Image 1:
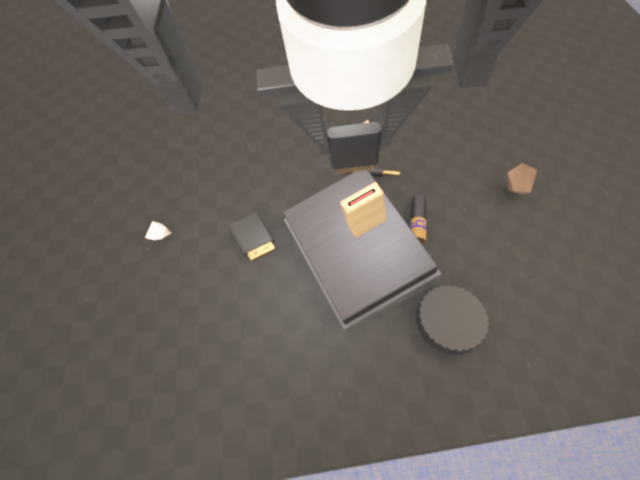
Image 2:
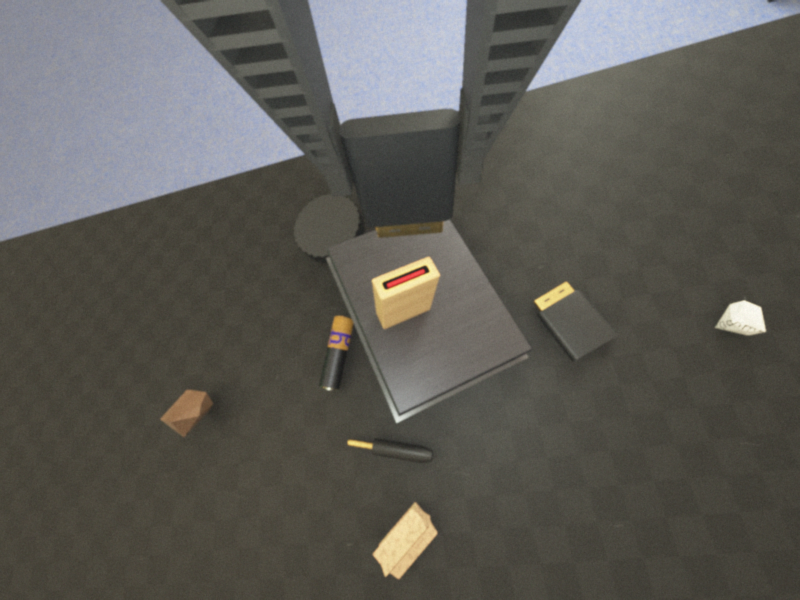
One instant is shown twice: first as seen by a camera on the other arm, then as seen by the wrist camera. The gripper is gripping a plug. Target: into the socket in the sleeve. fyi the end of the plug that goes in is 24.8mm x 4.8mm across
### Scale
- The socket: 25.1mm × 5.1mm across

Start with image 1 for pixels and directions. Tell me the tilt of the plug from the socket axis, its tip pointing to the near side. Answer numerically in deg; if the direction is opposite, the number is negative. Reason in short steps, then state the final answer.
Tip at (355, 168)
30 mm back along its center line: (354, 143)
If it were straight, that would be at (348, 141)
The difference has a component of 2.9 px to the near side
At about 1.28 px/mm, that's 2.9 / 1.28 = 2.3 mm
Its back end leans asin(2.3 / 30) = 4° that way, so its tip points to the far side
Final answer: -4

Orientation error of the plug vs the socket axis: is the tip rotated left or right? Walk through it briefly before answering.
Tip at (355, 168)
30 mm back along its center line: (354, 143)
If it were straight, that would be at (348, 141)
The difference has a component of 5.2 px right
At about 1.62 px/mm, that's 5.2 / 1.62 = 3.2 mm
Its back end leans asin(3.2 / 30) = 6° that way, so its tip points left
Final answer: Left

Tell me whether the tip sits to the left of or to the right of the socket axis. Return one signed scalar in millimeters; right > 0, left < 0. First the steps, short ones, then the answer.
Tip at (355, 168), socket at (361, 197)
Gap along the axis ≈ 38.9 mm
Pushed straight in, it lands at (361, 197)
Its miss has a component of 0.0 px left
Scale that way ≈ 1.3 px/mm
Offset = 0.0 / 1.3 = 0.0 mm
Final answer: 0.0

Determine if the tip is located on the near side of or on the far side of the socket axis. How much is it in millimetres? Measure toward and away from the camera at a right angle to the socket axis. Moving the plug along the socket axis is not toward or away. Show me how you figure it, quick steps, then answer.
Image 1: tip at (355, 168), socket at (361, 197)
Image 2: tip at (410, 230), socket at (406, 277)
Let g be the gap along the axis, d the offset away from image 1's camera, and s the offset to the right in image 1
s ≈ 0.0 mm
In image 1 it looks 20.2 mm out along the axis: 0.52 g + 0.86 d = 20.2
In image 2 it looks 17.8 mm out along the axis: 0.46 g - 0.87 d - 0.17 s = 17.8
Solving: g = 38.8 mm, d = 0.0 mm
Final answer: 0.0 mm

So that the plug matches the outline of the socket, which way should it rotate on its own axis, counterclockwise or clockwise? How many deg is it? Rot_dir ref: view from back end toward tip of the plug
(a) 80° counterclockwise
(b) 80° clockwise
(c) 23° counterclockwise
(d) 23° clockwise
c

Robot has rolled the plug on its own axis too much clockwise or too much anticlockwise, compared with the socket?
clockwise

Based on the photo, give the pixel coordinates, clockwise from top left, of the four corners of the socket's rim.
(346, 202), (373, 187), (377, 191), (349, 207)

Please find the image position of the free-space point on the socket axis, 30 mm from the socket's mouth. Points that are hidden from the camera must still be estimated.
(356, 176)

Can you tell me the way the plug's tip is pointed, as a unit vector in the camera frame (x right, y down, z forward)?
[0.09, 0.36, 0.93]

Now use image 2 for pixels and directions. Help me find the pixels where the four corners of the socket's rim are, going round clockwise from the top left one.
(380, 282), (426, 264), (431, 272), (385, 291)

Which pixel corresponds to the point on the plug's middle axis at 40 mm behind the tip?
(400, 135)

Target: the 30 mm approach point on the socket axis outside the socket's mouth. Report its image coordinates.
(408, 243)

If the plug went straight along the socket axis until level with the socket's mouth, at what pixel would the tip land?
(406, 277)

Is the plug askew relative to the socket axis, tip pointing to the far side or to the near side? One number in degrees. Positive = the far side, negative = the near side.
-3

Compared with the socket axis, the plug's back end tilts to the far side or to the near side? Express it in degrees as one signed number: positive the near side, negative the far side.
-3
